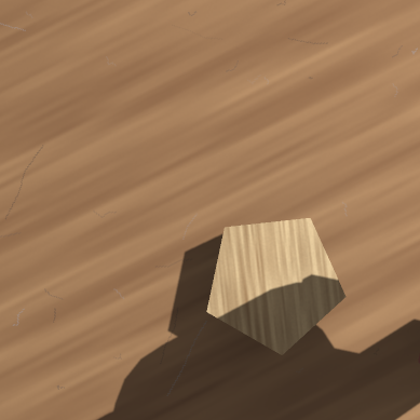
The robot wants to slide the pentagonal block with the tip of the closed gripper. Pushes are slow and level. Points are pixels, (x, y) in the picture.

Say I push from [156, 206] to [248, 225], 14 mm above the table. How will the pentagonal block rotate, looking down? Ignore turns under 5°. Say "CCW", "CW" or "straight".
CW
